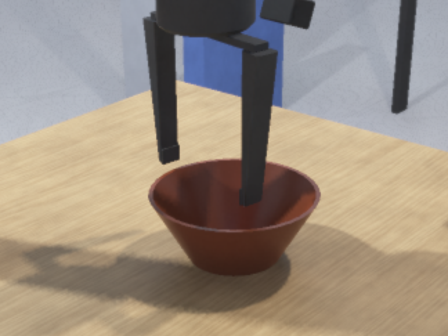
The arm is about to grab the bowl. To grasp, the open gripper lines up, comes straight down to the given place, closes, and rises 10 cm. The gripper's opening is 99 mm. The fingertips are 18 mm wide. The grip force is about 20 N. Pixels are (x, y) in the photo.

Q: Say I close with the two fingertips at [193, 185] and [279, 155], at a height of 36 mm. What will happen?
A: A finger hits the bowl on the way in.
